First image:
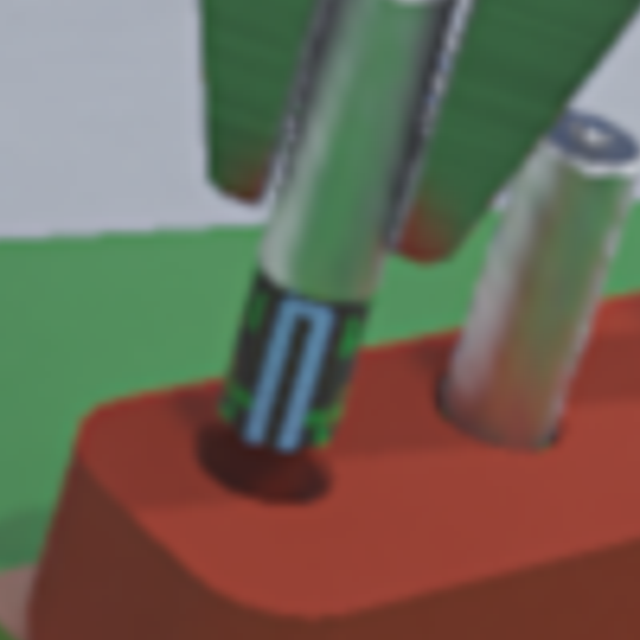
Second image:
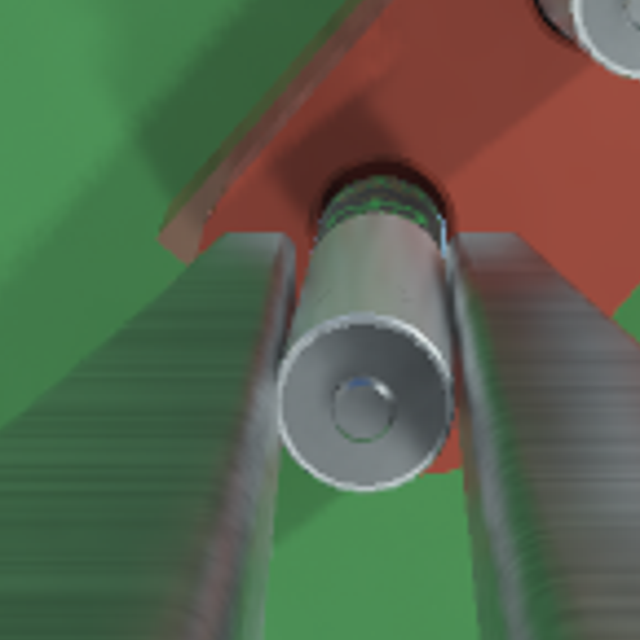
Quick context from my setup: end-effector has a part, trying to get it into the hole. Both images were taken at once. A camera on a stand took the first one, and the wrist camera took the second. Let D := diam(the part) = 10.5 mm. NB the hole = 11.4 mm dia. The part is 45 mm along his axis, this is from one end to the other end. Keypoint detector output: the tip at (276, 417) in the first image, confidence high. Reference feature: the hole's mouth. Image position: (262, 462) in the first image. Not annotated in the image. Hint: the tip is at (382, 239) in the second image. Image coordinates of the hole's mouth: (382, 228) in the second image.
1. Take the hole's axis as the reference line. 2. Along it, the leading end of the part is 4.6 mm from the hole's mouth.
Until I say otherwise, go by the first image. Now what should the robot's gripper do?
It's lined up and straight, so push it straight in.

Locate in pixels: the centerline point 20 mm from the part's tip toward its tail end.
(333, 216)

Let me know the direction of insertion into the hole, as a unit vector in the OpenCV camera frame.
[-0.27, 0.91, 0.33]

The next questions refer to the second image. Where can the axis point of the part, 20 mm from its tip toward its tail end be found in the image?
(375, 300)

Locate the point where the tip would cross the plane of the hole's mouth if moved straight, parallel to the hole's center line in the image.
(382, 228)

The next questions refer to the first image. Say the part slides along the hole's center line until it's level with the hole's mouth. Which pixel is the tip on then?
(262, 462)
